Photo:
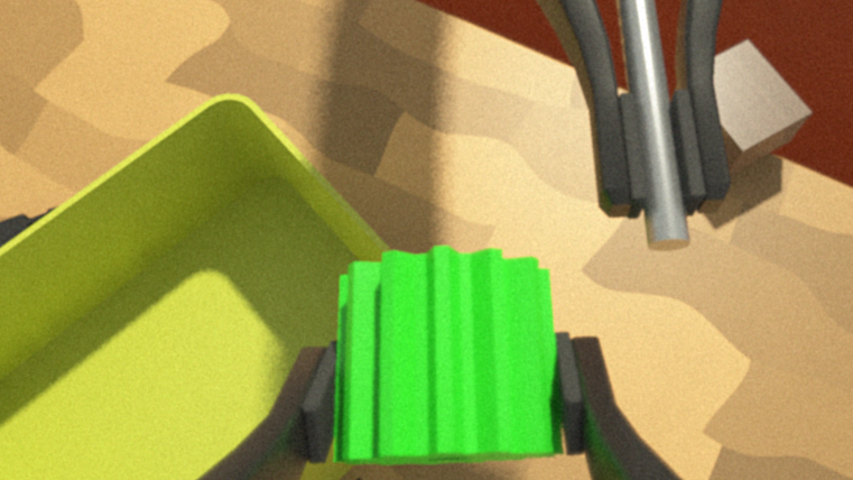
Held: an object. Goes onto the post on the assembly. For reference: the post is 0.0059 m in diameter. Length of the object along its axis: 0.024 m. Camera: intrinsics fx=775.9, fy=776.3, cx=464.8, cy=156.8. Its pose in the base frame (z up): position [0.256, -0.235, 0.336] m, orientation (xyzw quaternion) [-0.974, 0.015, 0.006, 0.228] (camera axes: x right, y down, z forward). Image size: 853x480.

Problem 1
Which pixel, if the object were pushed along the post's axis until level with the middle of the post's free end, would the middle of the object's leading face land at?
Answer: (445, 256)

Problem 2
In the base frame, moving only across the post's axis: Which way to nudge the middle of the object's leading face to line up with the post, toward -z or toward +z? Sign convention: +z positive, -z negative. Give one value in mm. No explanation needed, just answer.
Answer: +2.1

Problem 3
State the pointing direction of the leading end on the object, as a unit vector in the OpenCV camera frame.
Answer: [-0.03, -0.91, 0.40]

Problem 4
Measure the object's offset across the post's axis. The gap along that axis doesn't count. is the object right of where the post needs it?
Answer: no

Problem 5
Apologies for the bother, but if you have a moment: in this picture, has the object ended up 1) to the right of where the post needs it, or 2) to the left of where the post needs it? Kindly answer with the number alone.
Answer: 2

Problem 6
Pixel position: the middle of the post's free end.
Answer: (669, 245)

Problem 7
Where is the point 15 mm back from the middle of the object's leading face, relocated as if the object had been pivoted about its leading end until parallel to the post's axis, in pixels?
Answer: (447, 387)

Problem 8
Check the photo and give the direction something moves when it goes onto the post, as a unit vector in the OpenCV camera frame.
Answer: [-0.03, -0.91, 0.40]

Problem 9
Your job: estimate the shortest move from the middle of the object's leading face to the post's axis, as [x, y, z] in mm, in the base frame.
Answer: [31.3, -0.1, 2.1]

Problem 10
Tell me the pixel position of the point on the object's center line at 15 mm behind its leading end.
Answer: (447, 387)

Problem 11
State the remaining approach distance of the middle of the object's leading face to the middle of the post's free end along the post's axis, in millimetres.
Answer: 3.0 mm

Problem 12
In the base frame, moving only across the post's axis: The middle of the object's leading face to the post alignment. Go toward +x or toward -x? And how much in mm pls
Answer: 31.3 mm +x

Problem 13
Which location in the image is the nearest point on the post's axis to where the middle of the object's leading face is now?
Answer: (672, 265)

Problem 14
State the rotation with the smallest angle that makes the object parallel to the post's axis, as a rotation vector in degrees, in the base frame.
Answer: [0, 0, 0]

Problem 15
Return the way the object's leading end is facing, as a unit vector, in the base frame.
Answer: [0.00, 1.00, 0.04]

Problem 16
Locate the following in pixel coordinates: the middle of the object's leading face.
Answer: (445, 276)
